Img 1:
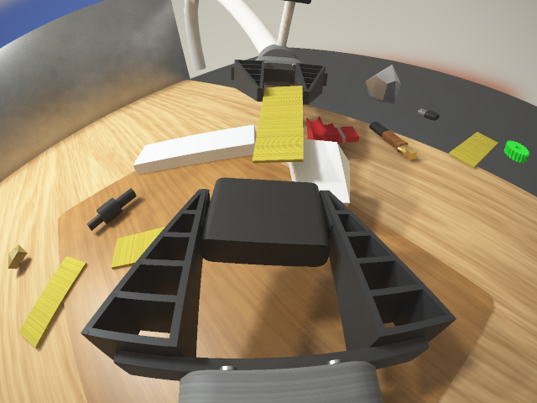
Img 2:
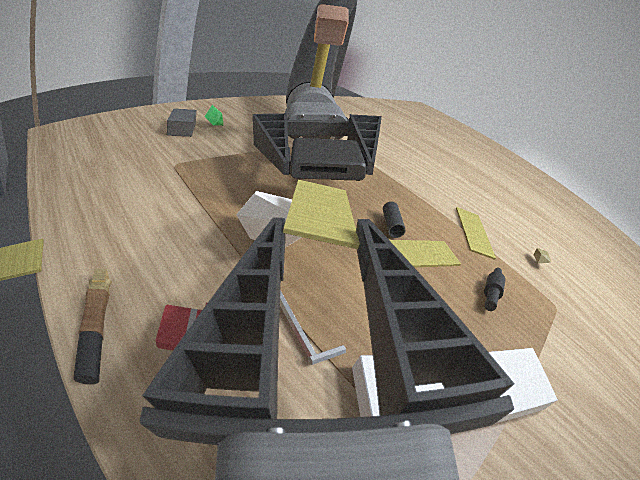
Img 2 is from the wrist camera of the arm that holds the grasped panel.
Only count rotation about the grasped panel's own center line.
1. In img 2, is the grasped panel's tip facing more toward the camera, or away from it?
away
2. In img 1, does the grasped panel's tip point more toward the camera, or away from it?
toward
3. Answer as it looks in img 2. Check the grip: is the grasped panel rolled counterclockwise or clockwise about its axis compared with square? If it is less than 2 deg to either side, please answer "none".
clockwise
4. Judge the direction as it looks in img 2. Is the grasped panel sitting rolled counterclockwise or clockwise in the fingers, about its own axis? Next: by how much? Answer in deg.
clockwise, 11 deg
